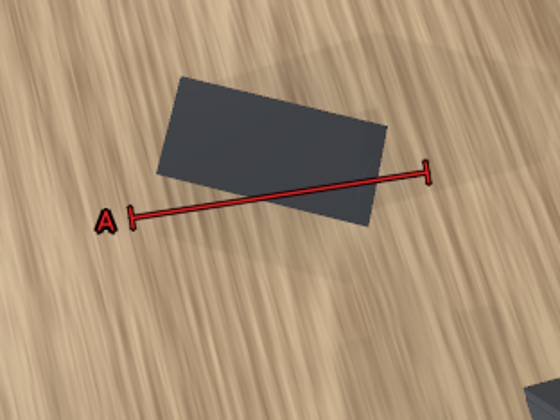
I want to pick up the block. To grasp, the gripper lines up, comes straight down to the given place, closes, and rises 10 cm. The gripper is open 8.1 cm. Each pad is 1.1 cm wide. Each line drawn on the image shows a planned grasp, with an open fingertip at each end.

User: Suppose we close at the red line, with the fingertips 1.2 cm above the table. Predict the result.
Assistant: It slips out as the fingers close.
